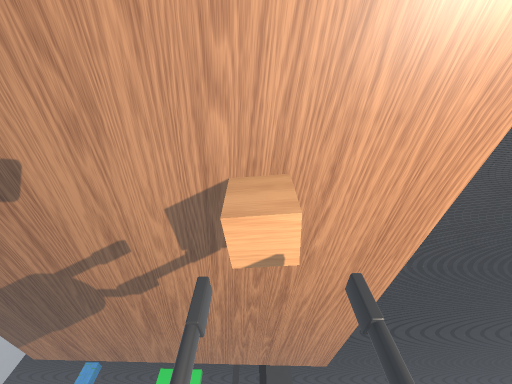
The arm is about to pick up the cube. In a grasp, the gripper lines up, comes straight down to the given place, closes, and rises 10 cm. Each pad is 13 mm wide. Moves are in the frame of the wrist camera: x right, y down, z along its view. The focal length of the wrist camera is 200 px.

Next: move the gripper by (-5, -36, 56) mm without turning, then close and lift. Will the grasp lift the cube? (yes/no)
yes

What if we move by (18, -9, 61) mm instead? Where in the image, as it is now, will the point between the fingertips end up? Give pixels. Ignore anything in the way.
(291, 240)

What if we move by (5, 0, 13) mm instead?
(283, 273)

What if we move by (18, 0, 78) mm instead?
(288, 245)

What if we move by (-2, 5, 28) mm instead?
(271, 271)
